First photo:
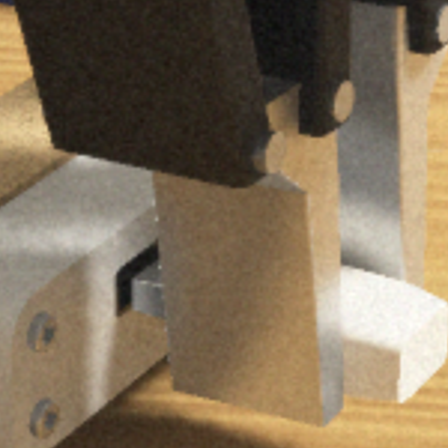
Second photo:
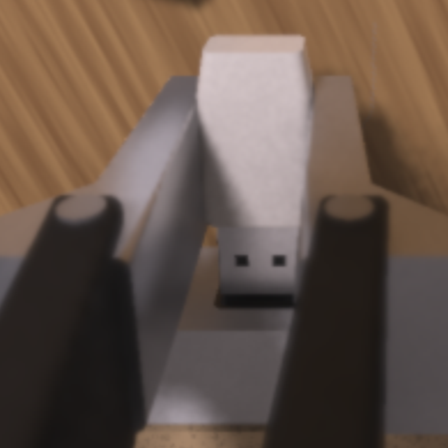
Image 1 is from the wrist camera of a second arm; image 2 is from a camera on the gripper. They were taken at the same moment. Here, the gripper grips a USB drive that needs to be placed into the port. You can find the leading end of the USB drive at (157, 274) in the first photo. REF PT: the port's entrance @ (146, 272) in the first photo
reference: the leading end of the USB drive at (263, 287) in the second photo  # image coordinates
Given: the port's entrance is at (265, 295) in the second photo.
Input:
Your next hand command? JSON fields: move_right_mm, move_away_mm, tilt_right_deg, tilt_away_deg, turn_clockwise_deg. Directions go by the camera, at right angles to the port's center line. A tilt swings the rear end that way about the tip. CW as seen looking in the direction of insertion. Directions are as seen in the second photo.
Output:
{"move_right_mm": 0.2, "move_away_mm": 0.1, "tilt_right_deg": 0, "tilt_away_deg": 0, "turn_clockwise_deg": 0}
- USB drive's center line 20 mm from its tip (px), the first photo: (299, 316)
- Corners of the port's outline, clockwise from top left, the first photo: (118, 275), (172, 234), (172, 269), (118, 311)
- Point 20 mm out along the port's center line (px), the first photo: (288, 314)
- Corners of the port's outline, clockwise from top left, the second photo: (224, 286), (308, 286), (307, 305), (219, 305)
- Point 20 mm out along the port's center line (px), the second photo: (261, 169)
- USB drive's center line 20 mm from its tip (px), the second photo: (258, 160)
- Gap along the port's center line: 1.5 mm
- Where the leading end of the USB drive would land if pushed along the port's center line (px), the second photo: (263, 296)
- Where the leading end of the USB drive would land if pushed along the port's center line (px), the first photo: (146, 271)
